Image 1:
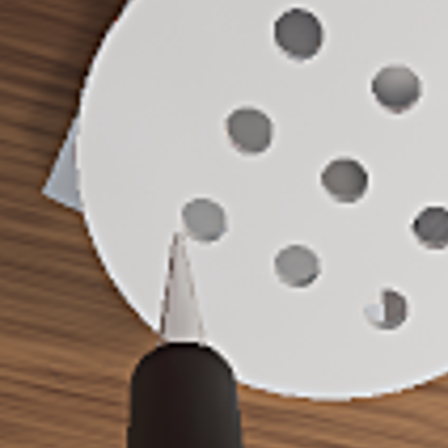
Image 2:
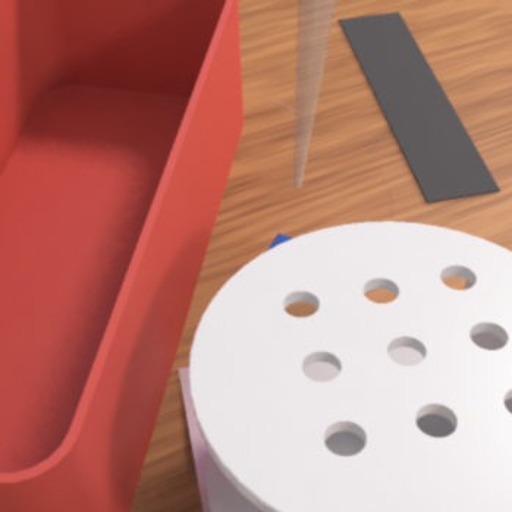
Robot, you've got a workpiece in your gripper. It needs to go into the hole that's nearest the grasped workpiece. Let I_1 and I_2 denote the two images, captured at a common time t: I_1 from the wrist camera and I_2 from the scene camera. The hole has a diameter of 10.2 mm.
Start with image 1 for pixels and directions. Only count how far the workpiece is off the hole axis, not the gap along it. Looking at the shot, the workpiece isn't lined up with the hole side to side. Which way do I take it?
Right
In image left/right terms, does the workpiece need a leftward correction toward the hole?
No
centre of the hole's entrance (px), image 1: (249, 131)
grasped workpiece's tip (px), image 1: (178, 236)
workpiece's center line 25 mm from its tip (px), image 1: (180, 300)
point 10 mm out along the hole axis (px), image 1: (245, 146)
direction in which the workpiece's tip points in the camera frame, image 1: [-0.20, -0.49, 0.85]
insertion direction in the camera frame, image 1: [-0.06, -0.49, 0.87]
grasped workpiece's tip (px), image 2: (296, 185)
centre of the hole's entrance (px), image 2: (321, 366)
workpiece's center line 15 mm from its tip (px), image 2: (304, 113)
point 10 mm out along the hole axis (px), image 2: (322, 339)
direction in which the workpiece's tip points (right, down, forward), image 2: [-0.10, 0.72, 0.69]
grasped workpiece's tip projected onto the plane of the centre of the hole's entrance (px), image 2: (298, 379)
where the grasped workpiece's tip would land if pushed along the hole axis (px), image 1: (213, 128)
